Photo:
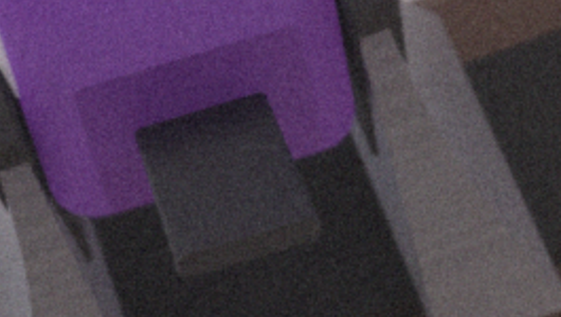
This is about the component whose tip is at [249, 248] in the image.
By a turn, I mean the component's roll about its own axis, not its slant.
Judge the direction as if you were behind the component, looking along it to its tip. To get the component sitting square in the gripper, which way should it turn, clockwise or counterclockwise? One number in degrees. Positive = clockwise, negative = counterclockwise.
5
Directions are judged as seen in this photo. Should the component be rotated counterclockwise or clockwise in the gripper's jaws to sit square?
Counterclockwise
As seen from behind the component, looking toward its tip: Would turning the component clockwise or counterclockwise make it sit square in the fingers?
Clockwise
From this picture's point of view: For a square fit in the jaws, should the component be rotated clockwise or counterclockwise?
Counterclockwise
